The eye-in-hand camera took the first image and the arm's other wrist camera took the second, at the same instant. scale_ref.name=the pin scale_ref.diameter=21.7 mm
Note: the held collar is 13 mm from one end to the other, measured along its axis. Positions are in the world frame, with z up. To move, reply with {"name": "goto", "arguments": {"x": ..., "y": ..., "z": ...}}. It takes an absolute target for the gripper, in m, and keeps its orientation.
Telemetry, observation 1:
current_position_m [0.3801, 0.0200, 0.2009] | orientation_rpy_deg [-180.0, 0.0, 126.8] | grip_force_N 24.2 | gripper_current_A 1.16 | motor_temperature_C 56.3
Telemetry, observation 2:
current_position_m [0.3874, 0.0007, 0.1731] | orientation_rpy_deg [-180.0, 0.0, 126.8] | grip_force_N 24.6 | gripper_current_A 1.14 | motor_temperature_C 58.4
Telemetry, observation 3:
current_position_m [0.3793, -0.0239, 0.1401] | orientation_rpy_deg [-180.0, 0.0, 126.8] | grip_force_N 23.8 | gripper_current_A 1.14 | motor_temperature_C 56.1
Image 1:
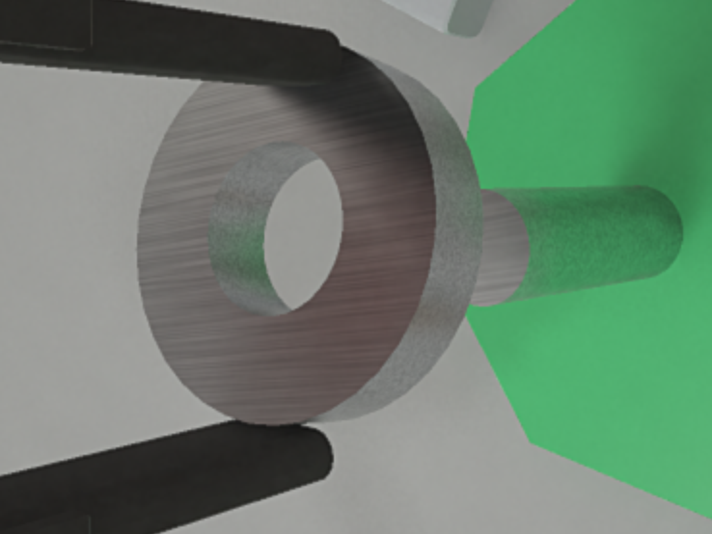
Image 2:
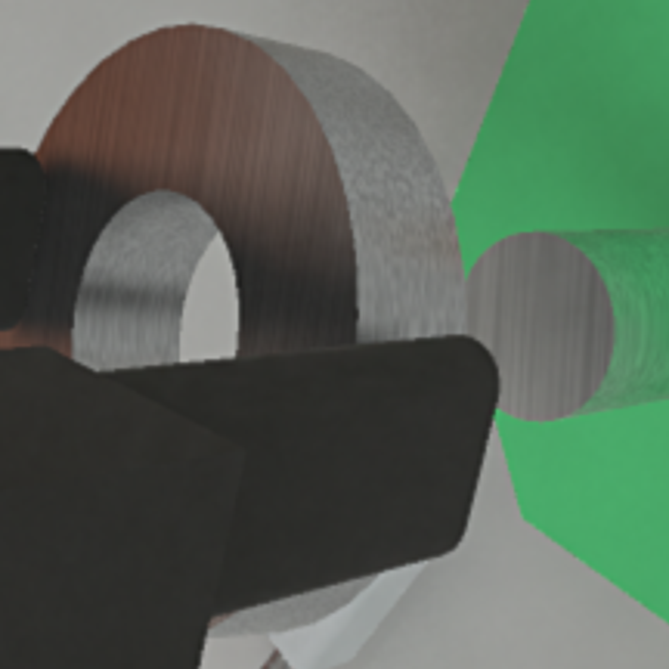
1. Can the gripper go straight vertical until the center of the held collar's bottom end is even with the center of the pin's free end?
{"name": "goto", "arguments": {"x": 0.3793, "y": -0.0239, "z": 0.0987}}
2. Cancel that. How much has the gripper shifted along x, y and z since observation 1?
[-0.0008, -0.0439, -0.0608]
